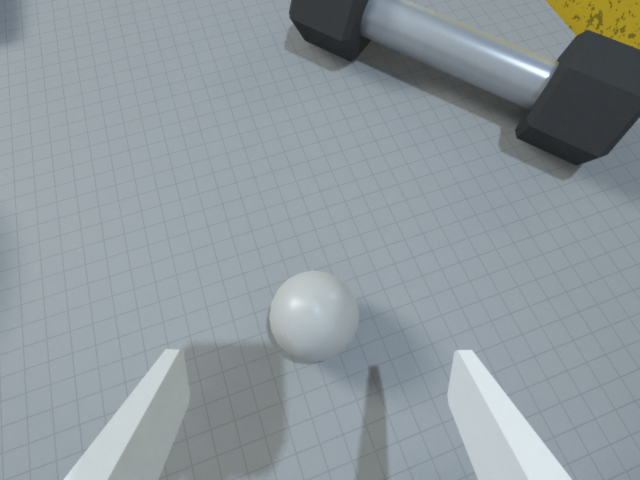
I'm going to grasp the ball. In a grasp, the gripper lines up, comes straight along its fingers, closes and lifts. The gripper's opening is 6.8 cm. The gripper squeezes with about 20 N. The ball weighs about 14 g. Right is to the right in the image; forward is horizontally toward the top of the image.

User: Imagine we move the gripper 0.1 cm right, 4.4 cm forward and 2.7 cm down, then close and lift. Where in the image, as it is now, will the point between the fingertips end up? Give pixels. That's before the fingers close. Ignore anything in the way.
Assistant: (321, 250)

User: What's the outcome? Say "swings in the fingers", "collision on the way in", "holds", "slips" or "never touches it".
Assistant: never touches it

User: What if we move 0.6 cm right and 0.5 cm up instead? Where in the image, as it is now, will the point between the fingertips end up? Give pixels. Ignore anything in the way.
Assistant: (344, 371)
